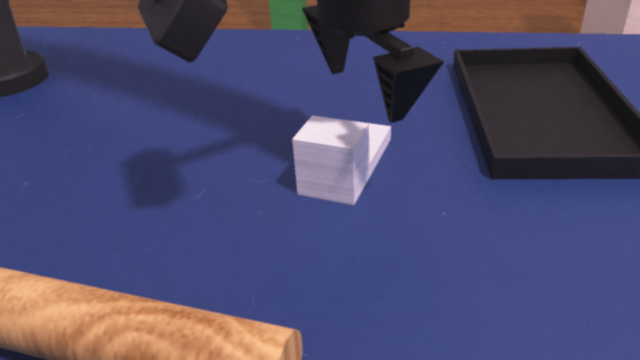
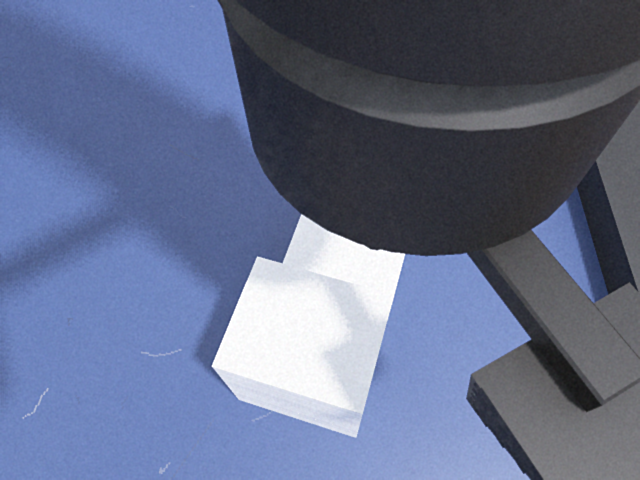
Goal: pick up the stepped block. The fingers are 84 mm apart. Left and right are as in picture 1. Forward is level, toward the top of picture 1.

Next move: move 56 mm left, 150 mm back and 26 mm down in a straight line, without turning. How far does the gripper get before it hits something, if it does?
All the way
